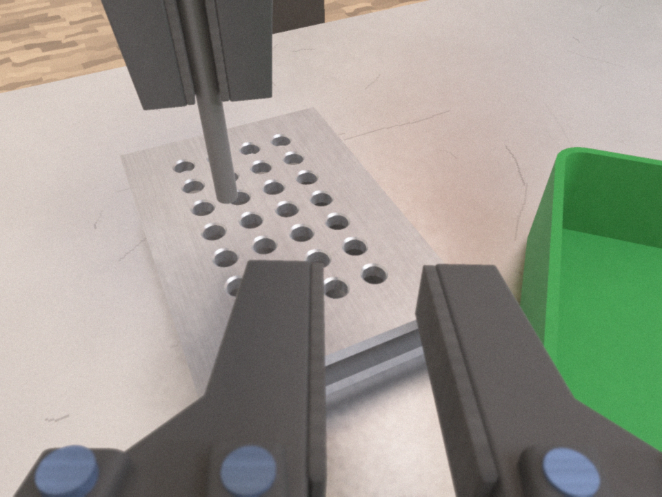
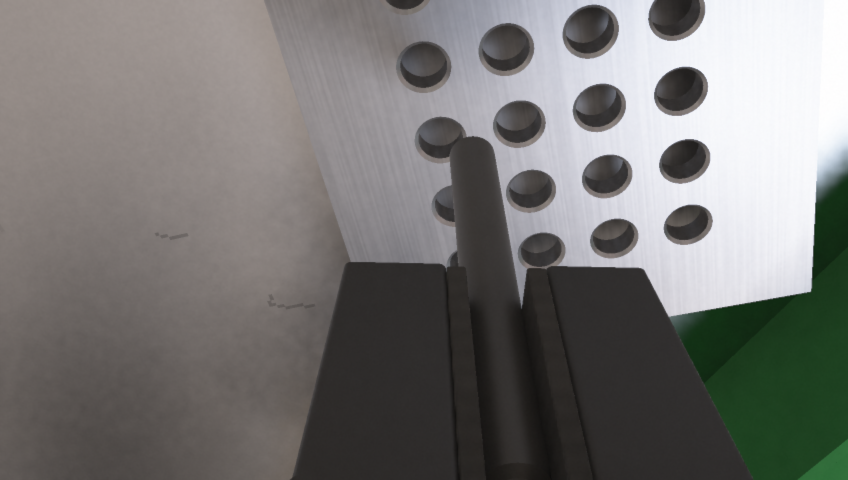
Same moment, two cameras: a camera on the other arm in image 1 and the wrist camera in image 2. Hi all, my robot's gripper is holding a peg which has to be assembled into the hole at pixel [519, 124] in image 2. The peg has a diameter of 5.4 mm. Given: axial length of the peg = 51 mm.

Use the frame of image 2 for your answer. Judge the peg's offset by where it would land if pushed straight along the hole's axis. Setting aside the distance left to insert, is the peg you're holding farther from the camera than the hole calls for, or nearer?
Nearer
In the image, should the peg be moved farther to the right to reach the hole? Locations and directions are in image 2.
Yes
